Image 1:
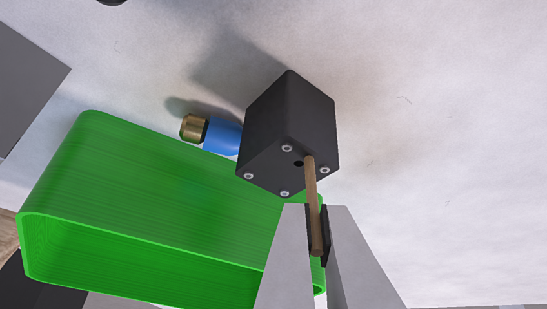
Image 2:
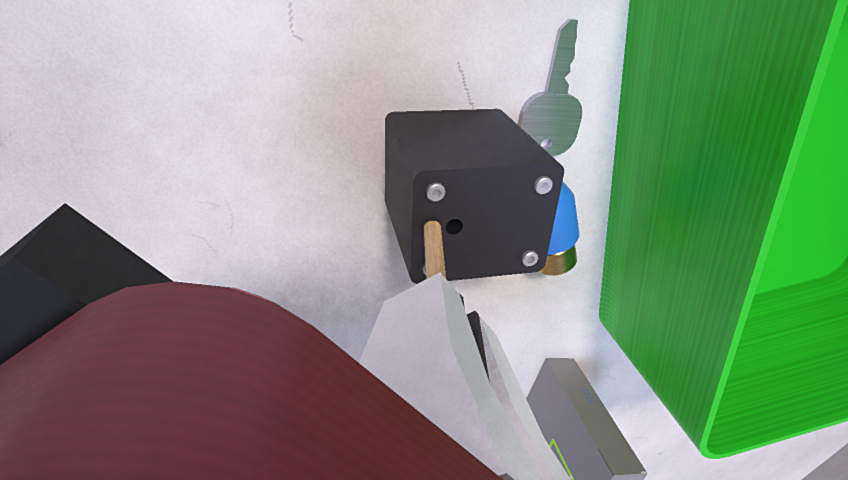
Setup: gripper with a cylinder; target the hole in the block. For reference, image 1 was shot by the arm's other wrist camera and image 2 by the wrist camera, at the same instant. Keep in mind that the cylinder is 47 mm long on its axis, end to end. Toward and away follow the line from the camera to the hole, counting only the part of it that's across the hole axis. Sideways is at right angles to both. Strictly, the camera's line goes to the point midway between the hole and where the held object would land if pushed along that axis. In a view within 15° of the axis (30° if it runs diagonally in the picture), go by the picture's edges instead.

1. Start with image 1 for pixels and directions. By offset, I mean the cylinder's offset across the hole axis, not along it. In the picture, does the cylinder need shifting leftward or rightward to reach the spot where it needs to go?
It needs shifting leftward.

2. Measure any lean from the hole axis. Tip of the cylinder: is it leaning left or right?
Left.

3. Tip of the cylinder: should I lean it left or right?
Right.

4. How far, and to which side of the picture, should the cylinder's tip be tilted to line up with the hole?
3° to the right

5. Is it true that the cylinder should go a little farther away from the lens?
Yes

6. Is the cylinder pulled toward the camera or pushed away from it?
pulled

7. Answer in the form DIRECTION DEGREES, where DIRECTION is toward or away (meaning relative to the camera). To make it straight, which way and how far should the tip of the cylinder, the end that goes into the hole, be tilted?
toward 12

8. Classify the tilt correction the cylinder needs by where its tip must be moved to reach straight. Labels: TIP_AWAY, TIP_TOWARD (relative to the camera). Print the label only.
TIP_TOWARD
